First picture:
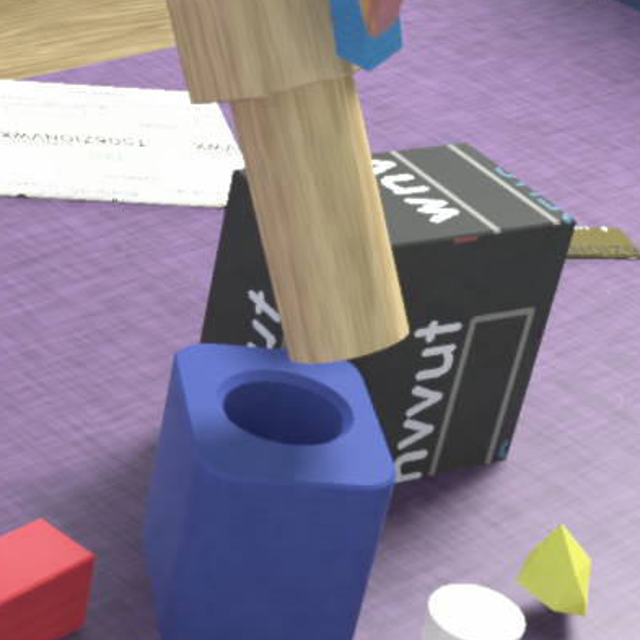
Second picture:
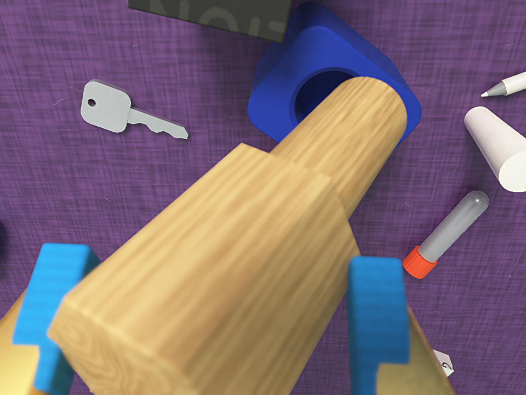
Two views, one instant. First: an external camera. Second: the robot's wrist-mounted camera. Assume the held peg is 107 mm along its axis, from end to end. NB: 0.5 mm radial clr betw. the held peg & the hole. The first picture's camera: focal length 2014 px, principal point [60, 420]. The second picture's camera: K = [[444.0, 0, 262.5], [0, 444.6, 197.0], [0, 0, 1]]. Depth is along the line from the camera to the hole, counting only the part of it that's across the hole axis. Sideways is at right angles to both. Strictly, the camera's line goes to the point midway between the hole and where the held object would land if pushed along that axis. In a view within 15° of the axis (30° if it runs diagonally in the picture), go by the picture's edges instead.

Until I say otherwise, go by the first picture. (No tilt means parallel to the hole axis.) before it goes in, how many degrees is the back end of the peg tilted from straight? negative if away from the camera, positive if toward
-13.3°
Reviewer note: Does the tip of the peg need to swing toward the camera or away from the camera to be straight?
The tip needs to swing 13.3° away from the camera.
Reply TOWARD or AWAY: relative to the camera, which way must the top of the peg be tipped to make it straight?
TOWARD
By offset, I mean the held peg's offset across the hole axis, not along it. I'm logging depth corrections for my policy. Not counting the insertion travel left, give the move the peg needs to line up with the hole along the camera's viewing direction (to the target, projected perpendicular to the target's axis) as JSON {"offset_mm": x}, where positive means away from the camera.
{"offset_mm": 1.1}
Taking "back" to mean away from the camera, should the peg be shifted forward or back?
back
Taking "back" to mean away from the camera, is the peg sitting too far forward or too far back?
too far forward
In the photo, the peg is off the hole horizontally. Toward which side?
The right side
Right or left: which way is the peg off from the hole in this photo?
It's off to the right.
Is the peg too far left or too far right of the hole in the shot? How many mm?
Right, 10.5 mm
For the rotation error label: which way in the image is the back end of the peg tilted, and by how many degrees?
Left, 24.9°
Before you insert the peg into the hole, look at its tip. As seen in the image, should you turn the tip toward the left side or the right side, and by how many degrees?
The left side, 24.9 degrees
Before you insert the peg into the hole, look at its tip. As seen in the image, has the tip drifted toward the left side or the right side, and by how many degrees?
The right side, 24.9 degrees
